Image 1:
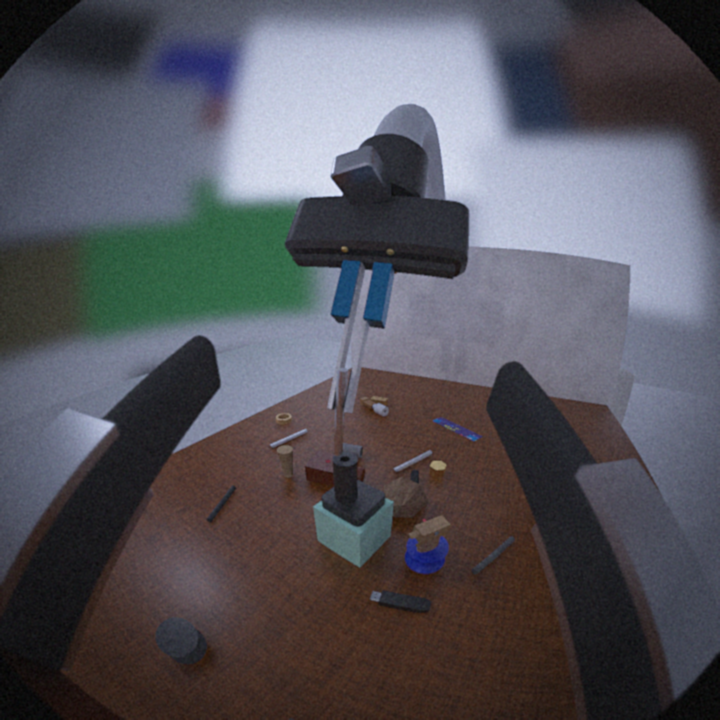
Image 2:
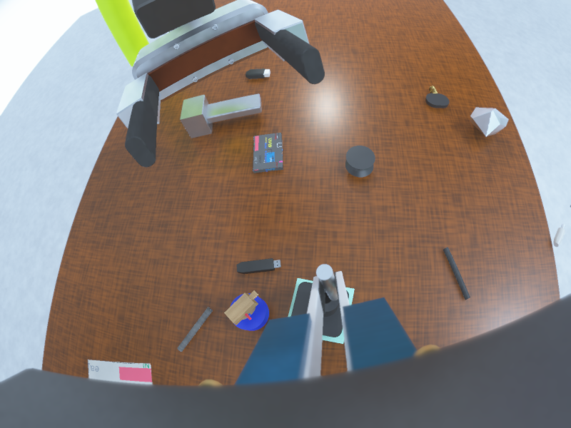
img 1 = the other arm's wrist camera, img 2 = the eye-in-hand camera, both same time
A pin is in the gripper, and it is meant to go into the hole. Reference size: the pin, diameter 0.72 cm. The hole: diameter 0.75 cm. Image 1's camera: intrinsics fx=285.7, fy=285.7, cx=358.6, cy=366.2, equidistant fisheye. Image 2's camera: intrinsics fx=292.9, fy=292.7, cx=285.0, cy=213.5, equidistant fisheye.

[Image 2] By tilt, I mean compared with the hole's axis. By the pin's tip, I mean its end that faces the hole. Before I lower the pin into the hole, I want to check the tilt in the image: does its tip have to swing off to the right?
No

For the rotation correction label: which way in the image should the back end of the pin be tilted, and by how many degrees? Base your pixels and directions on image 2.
Right, 5°

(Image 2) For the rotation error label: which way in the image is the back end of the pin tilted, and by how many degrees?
Left, 5°

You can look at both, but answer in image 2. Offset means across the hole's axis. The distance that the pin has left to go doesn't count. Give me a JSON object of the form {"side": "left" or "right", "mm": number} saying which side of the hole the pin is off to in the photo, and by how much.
{"side": "right", "mm": 5.4}
